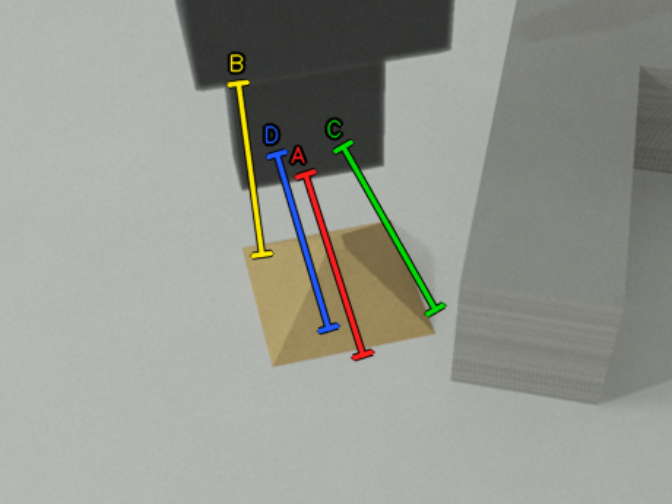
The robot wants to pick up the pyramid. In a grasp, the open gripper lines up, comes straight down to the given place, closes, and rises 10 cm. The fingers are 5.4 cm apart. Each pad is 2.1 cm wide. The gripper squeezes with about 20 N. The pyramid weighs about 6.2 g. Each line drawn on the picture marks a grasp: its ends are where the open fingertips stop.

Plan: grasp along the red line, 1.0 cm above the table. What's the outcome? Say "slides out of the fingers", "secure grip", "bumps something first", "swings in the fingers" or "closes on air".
slides out of the fingers
